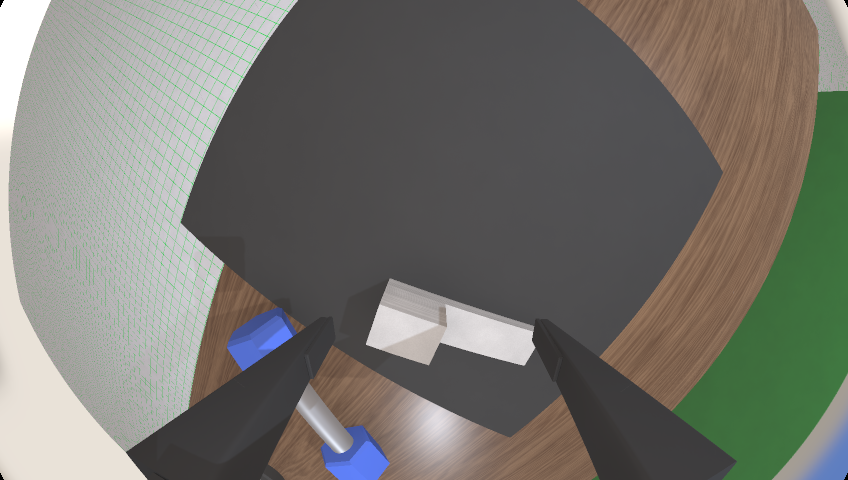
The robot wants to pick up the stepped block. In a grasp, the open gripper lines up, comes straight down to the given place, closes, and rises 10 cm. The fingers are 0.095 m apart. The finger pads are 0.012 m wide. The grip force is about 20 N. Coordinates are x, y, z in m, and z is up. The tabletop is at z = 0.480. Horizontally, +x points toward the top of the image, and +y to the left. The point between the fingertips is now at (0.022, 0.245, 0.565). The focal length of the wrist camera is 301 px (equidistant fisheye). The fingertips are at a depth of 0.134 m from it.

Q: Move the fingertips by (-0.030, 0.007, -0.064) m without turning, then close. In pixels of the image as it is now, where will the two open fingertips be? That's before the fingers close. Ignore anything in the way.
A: (357, 318) and (491, 320)

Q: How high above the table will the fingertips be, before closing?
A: 0.021 m

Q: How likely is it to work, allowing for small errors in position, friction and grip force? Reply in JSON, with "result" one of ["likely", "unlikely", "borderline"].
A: {"result": "likely"}
